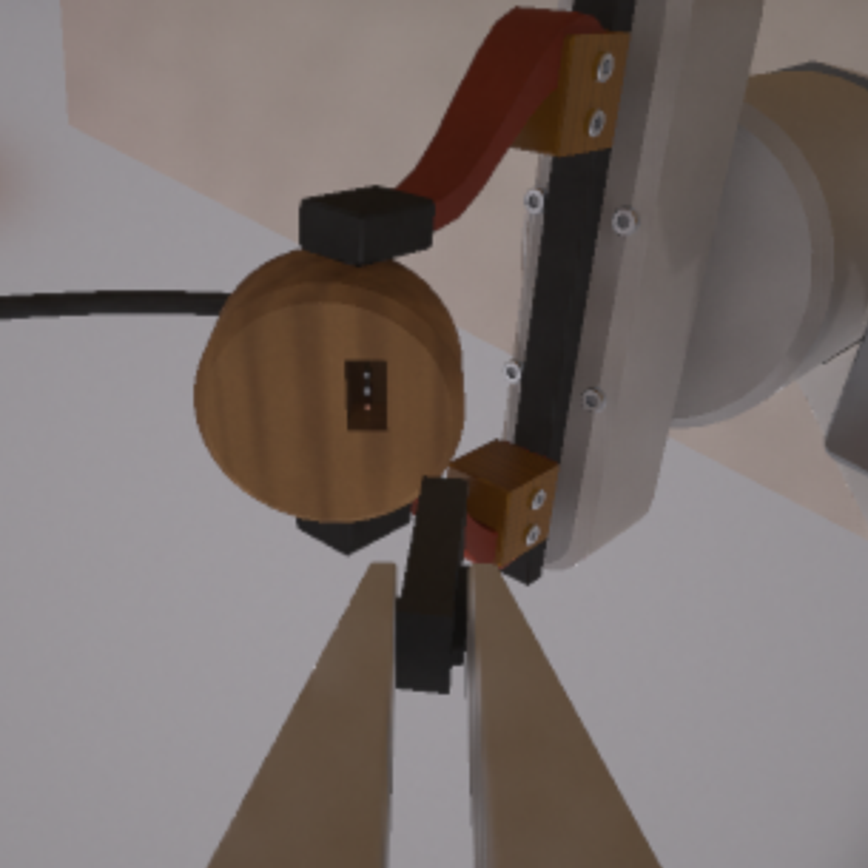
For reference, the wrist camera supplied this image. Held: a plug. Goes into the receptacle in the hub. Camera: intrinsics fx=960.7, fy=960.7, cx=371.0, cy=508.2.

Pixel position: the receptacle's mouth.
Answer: (366, 396)
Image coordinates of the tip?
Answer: (444, 510)
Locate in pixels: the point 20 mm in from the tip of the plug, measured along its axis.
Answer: (423, 648)
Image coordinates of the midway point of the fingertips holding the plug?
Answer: (431, 609)
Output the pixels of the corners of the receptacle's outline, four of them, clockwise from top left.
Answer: (344, 359), (386, 359), (387, 431), (347, 431)
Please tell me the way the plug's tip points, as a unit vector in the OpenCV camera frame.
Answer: [0.16, -0.67, 0.72]
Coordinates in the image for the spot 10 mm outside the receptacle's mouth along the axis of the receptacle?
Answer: (362, 433)
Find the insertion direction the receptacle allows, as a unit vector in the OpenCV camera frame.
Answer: [0.05, -0.57, 0.82]
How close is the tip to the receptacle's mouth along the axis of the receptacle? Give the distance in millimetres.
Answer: 27.3 mm
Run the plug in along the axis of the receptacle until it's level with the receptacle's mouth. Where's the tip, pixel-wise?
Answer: (441, 395)
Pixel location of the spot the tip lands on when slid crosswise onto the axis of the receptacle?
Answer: (353, 510)
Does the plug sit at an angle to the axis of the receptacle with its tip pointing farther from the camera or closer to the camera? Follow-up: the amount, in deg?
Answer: closer, 8.1 deg
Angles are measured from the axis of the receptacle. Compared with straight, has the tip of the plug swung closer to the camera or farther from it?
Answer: closer
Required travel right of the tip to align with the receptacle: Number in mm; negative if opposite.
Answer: -10.3
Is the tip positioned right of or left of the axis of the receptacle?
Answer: right
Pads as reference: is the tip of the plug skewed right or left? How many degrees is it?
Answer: right, 6.5 deg
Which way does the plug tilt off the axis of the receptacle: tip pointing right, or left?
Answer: right
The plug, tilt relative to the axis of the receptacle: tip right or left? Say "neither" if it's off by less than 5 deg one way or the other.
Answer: right
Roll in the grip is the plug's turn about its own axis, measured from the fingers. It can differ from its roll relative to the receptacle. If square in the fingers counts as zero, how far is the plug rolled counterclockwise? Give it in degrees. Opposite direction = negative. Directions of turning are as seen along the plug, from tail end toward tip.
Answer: 0.4
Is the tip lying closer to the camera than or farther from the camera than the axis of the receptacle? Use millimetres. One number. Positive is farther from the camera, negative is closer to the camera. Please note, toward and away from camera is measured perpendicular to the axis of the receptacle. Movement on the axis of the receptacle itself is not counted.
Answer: -0.6
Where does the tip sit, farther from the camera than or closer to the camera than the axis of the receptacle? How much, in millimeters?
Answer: closer, 0.6 mm
